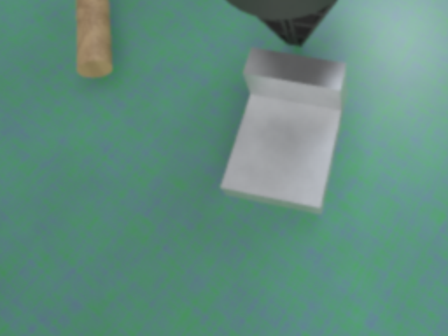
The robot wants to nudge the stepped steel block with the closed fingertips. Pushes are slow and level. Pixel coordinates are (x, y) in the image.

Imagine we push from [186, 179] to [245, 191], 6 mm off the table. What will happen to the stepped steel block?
It slides, and turns counterclockwise by about 20° (seen from above).
